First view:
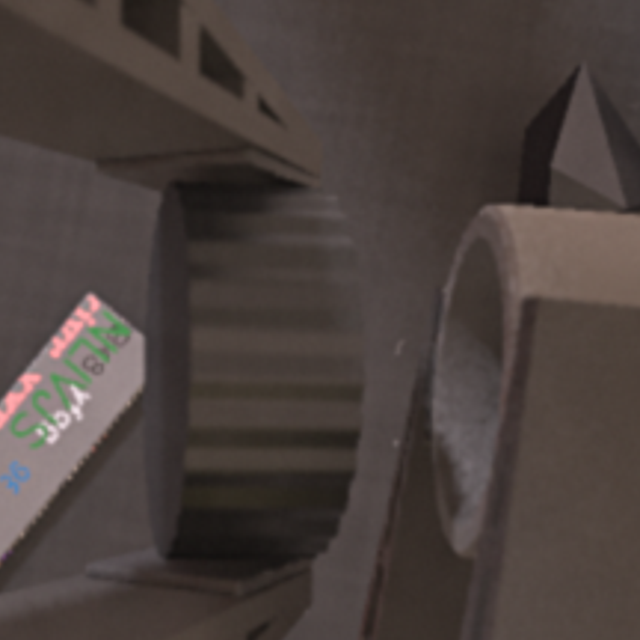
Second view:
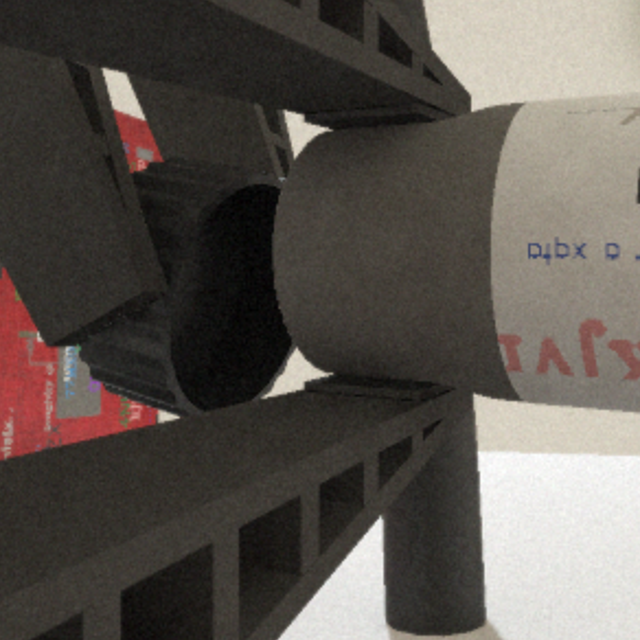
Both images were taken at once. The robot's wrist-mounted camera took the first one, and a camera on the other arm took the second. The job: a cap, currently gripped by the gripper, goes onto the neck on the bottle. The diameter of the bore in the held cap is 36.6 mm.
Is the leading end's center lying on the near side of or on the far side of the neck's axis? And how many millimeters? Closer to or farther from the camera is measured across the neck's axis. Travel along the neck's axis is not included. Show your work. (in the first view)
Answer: The first view: leading end at (309, 373), neck at (466, 380)
The second view: leading end at (248, 299), neck at (338, 251)
Let g be the gap along the axis, d the offset away from the first view's camera, and s the offset downward in the first view
s ≈ 0.4 mm
In the first view it looks 16.9 mm out along the axis: 0.98 g + 0.21 d = 16.9
In the second view it looks 7.5 mm across the axis (down is positive): 1.0 d - 0.09 s = 7.5
Solving: g = 15.6 mm, d = 7.5 mm
So: far side, 7.5 mm

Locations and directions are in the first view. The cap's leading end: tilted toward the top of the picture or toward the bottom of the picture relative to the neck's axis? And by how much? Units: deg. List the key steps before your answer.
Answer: Leading end at (309, 373)
10 mm back along its center line: (220, 371)
If it were straight, that would be at (219, 366)
The difference has a component of 4.5 px toward the bottom of the picture
At about 9.14 px/mm, that's 4.5 / 9.14 = 0.5 mm
Its rear end leans asin(0.5 / 10) = 3° that way, so its leading end points toward the top of the picture
So: up, 3°

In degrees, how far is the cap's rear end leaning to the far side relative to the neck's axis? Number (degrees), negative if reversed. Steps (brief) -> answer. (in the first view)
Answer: If it were straight, the cap would be seen about 86° from end-on
It's seen about 75° from end-on
Its rear end leans 86 - 75 = 11° to the near side, so its leading end points to the far side
So: -11
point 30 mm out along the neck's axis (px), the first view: (178, 359)
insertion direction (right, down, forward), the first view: [1.00, 0.07, 0.00]
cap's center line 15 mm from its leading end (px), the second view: (172, 280)
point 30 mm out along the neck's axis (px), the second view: (180, 251)
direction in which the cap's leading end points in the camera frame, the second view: [0.90, 0.19, -0.40]
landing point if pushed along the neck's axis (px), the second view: (334, 302)
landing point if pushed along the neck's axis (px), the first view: (451, 383)

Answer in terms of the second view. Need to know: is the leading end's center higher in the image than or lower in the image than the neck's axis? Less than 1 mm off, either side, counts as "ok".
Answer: lower

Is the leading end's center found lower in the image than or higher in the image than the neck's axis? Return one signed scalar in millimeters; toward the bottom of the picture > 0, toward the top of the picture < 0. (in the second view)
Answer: +7.5
